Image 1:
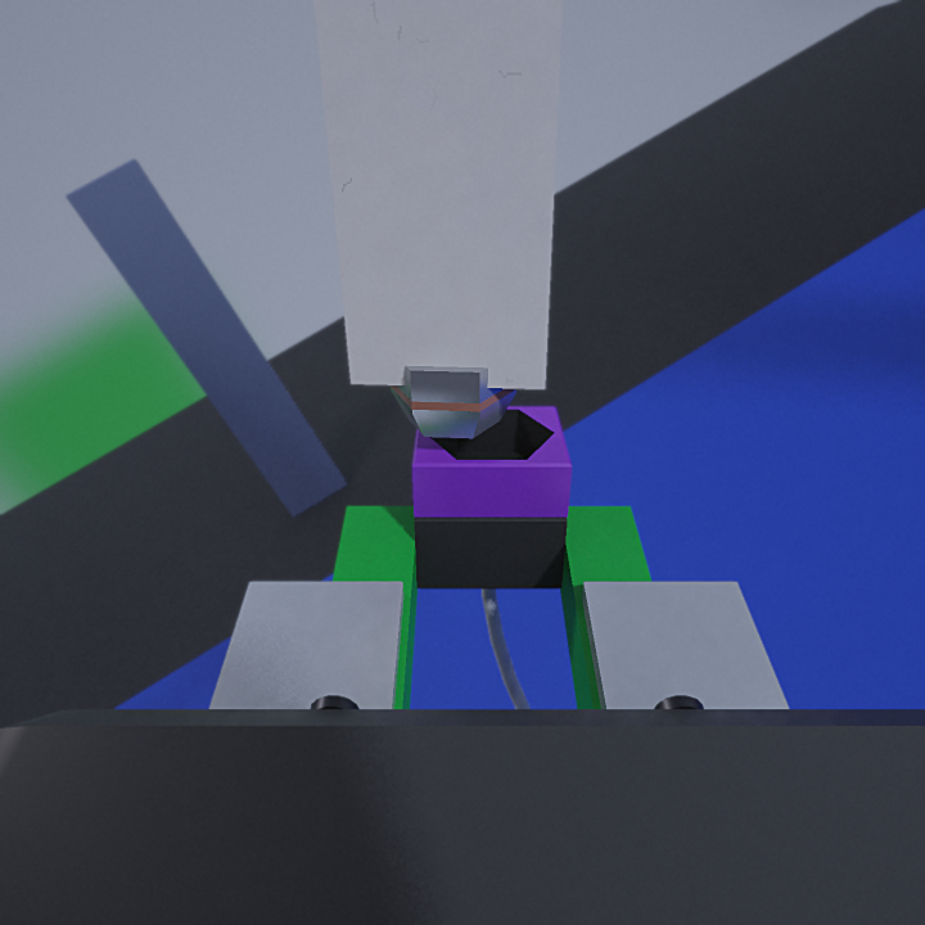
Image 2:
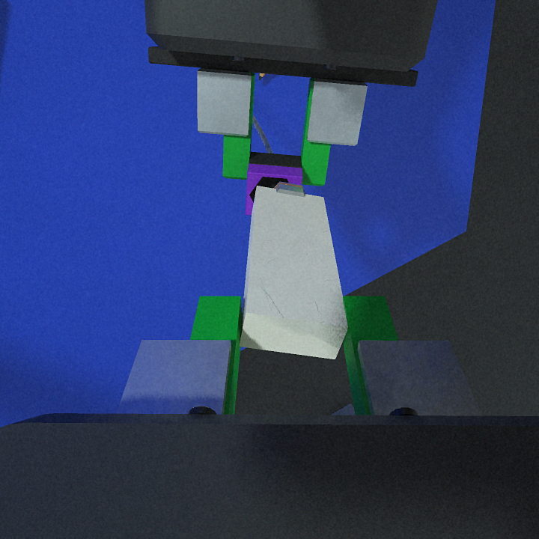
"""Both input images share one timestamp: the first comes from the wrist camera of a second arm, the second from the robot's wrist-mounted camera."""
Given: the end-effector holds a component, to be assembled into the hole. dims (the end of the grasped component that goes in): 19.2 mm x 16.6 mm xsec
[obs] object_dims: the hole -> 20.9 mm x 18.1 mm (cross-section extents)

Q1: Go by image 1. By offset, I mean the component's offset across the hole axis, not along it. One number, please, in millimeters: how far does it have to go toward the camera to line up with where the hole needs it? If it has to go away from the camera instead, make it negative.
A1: -2.7 mm
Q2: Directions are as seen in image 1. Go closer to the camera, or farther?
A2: Farther.
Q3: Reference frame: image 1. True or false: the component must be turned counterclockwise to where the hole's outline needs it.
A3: True
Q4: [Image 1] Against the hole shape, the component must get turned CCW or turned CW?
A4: CCW
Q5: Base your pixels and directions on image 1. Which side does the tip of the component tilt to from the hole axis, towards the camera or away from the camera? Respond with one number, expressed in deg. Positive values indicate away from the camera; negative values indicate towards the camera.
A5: 0
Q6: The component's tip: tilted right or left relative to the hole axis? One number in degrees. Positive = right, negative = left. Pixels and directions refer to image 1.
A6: 1
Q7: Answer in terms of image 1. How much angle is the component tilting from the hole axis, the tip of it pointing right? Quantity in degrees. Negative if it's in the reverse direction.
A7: 1
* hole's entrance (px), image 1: (489, 432)
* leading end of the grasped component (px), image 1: (453, 419)
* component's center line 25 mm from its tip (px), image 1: (449, 255)
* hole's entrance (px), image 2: (272, 196)
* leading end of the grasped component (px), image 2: (286, 196)
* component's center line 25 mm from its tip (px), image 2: (288, 226)
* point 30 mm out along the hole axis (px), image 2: (271, 233)
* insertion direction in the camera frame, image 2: [0.03, -0.60, 0.80]
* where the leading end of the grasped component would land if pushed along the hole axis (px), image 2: (286, 192)
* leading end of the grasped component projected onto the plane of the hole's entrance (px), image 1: (453, 440)
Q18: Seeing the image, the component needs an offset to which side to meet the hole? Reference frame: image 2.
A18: The left
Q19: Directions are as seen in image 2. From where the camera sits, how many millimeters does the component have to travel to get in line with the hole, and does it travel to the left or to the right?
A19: 6.0 mm, to the left
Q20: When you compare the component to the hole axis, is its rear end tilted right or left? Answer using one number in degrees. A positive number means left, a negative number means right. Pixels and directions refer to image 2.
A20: -1
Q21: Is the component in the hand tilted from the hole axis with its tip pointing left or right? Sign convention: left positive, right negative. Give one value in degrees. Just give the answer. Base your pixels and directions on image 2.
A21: 1
